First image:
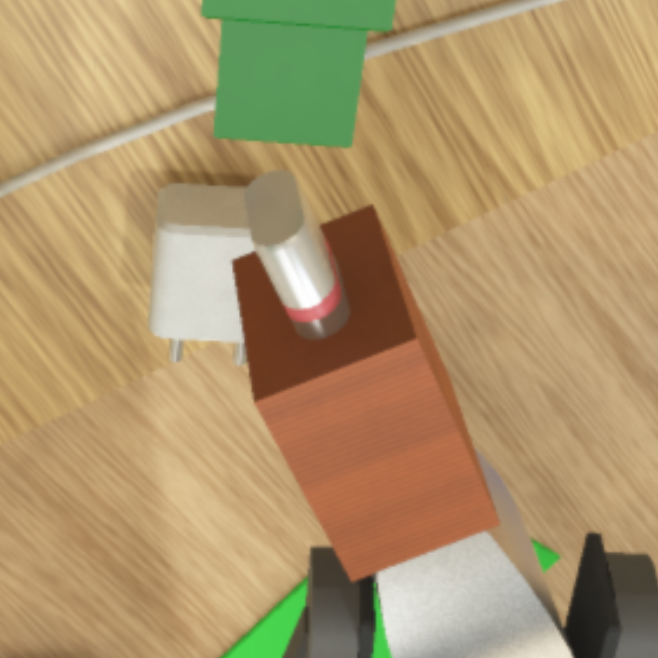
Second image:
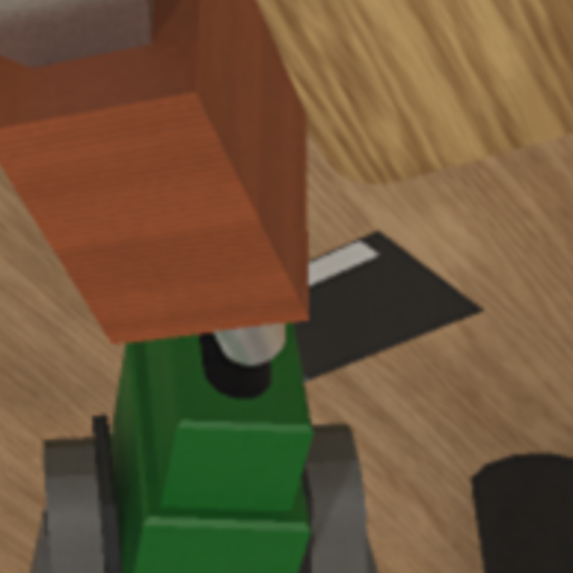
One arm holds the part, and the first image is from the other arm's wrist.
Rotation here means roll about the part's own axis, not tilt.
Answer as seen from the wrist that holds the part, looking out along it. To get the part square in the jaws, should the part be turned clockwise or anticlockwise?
anticlockwise
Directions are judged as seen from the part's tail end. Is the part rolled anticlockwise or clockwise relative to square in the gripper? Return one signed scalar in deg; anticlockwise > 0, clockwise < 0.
-8
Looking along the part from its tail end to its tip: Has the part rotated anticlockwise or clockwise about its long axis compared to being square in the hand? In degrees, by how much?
8° clockwise
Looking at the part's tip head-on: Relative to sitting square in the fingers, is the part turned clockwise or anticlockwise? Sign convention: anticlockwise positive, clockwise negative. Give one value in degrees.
8
